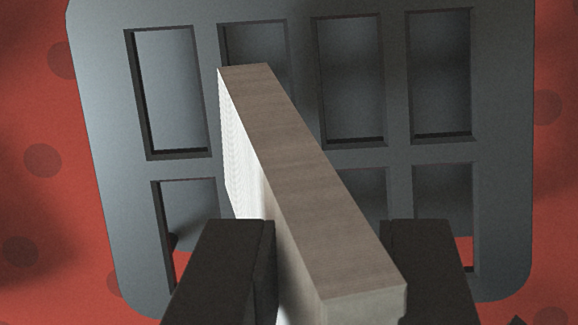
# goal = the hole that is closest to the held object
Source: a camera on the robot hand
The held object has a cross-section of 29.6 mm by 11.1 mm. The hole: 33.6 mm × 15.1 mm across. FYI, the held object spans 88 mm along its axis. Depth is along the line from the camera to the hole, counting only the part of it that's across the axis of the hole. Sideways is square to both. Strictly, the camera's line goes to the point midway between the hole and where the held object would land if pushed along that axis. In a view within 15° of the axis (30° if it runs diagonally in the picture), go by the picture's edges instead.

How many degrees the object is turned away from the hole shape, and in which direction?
4° clockwise
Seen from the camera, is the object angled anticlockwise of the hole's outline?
No
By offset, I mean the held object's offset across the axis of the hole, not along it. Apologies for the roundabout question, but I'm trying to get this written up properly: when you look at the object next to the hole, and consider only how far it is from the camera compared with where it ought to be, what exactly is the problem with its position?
It's too far from the camera
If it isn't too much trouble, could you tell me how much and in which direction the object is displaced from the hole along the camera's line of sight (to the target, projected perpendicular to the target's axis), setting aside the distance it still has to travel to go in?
2 mm away from the camera
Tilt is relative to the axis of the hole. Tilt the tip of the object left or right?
Right
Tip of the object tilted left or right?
Left
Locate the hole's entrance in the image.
[259, 89]
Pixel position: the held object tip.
[244, 124]
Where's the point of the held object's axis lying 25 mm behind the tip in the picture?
[266, 172]
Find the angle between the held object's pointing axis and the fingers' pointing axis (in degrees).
18
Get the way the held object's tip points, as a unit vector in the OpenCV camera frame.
[-0.31, -0.35, 0.88]
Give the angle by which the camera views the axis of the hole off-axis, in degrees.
21
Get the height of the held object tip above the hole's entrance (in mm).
19
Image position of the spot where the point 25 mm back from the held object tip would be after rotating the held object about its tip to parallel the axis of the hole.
[227, 171]
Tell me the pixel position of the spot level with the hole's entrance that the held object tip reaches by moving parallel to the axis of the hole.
[255, 96]
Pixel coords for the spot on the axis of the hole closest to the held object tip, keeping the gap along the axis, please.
[249, 117]
